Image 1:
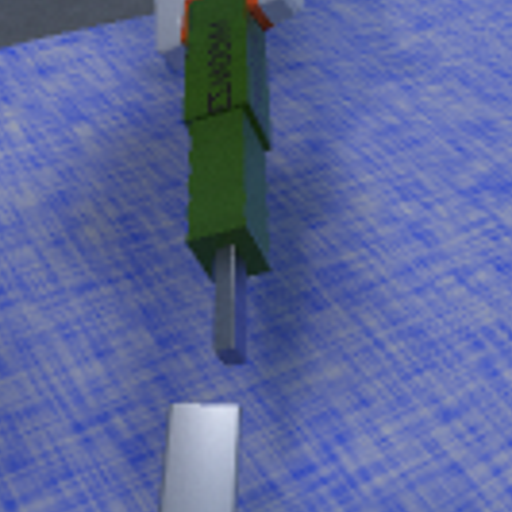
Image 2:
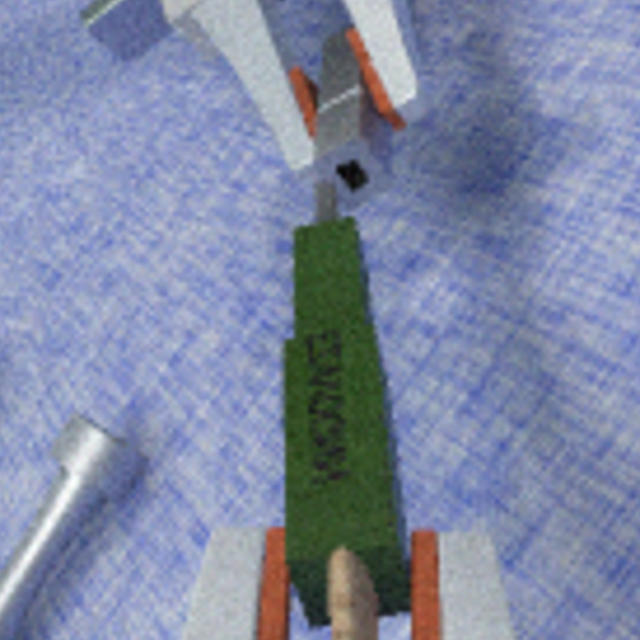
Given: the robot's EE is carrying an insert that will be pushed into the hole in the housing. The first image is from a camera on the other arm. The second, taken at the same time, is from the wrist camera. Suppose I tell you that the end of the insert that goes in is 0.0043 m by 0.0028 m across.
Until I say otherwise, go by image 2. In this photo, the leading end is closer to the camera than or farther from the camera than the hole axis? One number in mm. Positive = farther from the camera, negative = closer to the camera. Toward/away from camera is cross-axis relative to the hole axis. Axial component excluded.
-1.0
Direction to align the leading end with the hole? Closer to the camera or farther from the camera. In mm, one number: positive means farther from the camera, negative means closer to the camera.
1.0
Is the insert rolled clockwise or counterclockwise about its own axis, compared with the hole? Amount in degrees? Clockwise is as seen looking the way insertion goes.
Hard to tell from this view: somewhere between 45° clockwise and 12° clockwise. A closer look or another angle would help.
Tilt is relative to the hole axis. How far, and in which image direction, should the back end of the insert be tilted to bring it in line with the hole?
4° to the left
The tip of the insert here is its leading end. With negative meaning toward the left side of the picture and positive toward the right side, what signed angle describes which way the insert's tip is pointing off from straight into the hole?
-4°
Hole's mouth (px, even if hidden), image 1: (206, 424)
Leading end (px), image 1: (229, 357)
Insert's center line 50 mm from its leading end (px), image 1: (227, 74)
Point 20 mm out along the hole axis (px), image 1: (216, 278)
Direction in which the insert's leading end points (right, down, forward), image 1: [-0.02, 0.86, -0.51]
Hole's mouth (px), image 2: (353, 175)
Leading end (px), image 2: (326, 193)
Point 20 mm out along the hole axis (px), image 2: (351, 253)
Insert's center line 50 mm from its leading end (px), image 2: (344, 458)
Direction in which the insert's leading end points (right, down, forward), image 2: [-0.03, -0.65, 0.76]
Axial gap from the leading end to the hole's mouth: 7.1 mm
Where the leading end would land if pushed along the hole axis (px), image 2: (328, 167)
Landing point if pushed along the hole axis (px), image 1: (226, 414)
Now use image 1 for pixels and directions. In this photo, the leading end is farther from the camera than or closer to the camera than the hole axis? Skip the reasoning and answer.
Closer
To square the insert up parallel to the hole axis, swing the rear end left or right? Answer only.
Right
